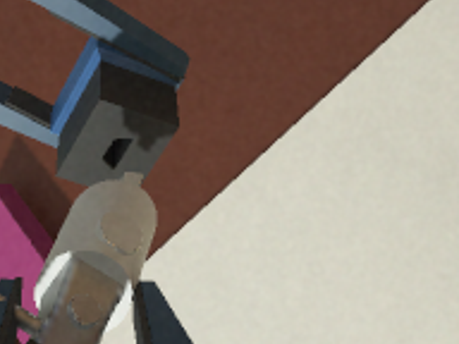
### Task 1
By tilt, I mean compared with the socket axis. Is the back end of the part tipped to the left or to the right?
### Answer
left
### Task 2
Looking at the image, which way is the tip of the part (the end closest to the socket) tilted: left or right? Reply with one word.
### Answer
right
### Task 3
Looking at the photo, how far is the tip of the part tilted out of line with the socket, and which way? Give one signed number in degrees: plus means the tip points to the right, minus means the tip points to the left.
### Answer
15°
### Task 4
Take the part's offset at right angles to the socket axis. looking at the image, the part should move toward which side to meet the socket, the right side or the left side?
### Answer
the left side
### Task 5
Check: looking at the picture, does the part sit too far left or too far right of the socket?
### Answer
Too far right
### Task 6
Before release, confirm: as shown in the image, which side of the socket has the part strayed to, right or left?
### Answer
Right
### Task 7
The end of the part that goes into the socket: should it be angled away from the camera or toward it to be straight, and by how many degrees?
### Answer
Toward the camera, 8°
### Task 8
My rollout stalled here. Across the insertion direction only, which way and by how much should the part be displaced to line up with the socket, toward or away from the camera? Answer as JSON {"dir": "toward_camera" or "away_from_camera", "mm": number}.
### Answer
{"dir": "toward_camera", "mm": 1.3}
